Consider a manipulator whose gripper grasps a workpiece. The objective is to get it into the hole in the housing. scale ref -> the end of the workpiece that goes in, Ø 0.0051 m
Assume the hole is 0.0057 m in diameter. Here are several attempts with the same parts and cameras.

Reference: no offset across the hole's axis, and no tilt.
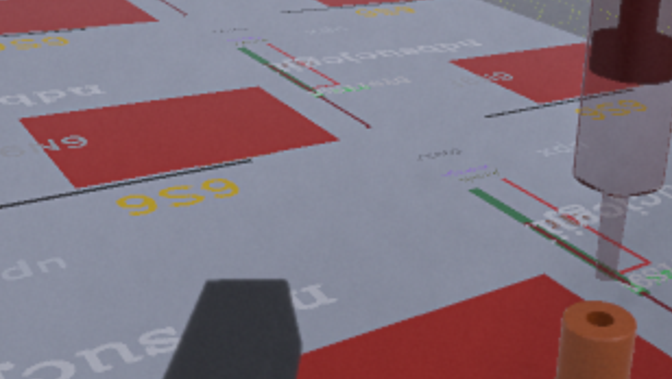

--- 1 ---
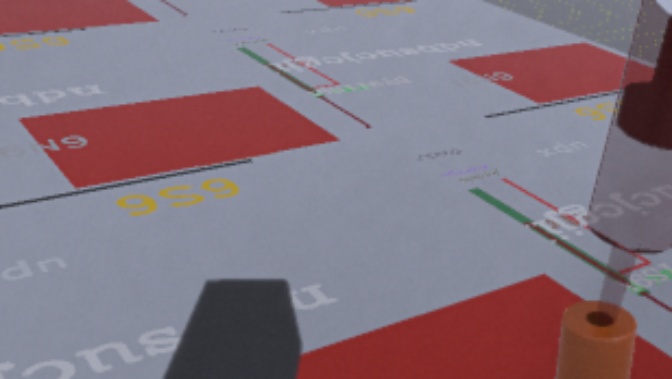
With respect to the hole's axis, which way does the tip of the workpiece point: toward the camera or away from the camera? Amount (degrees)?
away, 3°
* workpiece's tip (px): [605, 319]
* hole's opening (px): [600, 318]
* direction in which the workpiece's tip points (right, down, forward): [-0.20, 0.88, 0.42]
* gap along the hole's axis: 0.7 mm

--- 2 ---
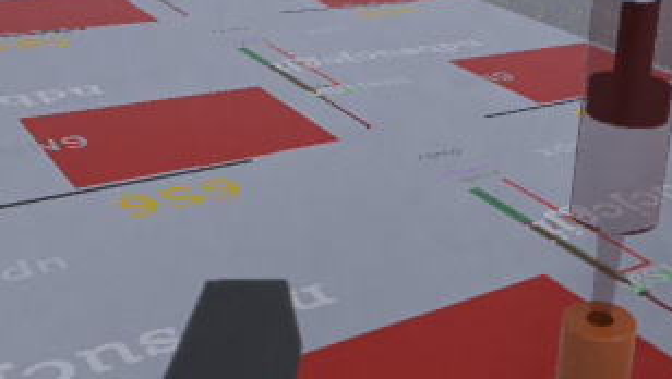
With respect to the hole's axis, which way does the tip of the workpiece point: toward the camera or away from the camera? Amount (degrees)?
0°
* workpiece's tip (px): [601, 310]
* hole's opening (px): [600, 318]
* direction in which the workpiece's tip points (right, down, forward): [-0.09, 0.93, 0.36]
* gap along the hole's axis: 0.8 mm

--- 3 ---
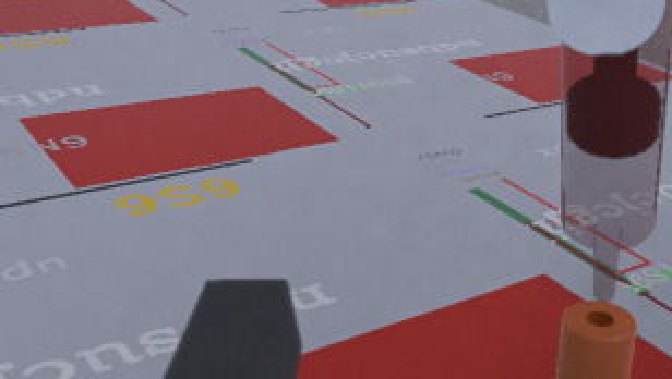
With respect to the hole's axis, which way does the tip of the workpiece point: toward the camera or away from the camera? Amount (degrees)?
away, 20°
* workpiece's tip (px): [604, 294]
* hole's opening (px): [600, 318]
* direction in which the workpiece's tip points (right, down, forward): [0.01, 0.76, 0.65]
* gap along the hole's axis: 6.3 mm

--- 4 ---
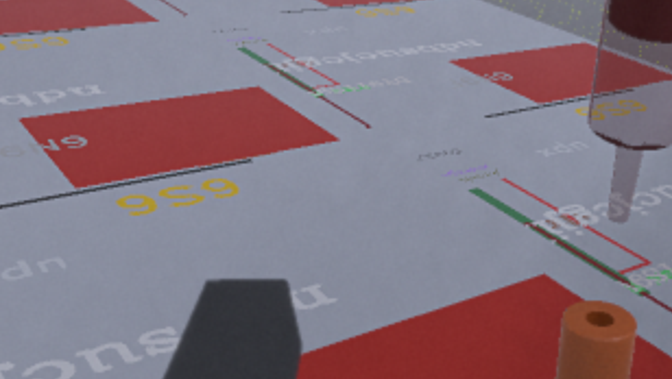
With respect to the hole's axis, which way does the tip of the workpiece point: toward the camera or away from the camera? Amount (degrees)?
away, 12°
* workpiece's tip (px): [618, 216]
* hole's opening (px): [600, 318]
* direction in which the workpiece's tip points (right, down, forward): [-0.10, 0.83, 0.55]
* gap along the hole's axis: 20.7 mm

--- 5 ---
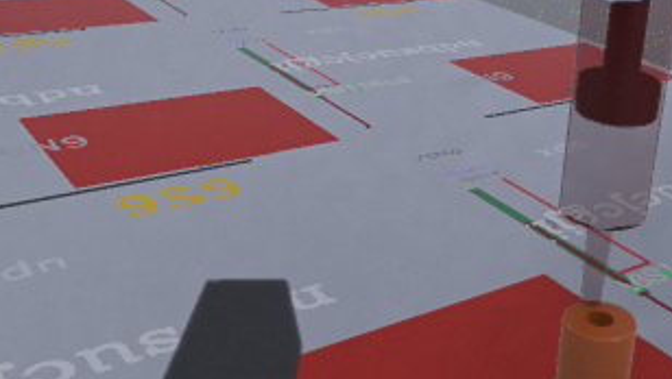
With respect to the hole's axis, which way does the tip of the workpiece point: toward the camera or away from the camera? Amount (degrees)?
away, 3°
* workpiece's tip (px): [590, 301]
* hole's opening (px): [600, 318]
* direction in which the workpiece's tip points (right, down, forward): [-0.09, 0.91, 0.40]
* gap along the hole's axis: 1.0 mm

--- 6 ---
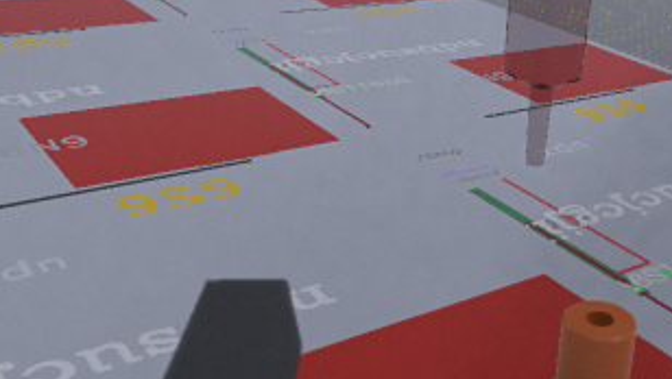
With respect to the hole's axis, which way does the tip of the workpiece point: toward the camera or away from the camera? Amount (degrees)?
0°
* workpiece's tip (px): [534, 163]
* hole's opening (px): [600, 318]
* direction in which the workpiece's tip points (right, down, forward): [-0.09, 0.93, 0.36]
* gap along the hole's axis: 18.9 mm

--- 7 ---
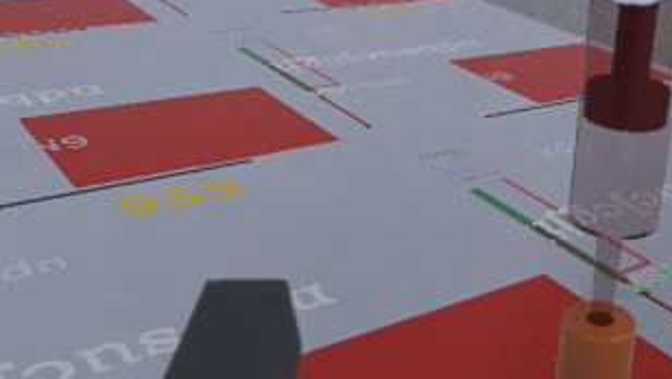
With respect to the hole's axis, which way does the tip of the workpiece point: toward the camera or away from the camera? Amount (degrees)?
0°
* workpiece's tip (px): [600, 315]
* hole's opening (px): [600, 318]
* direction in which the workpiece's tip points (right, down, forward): [-0.08, 0.93, 0.36]
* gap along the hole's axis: 0.7 mm
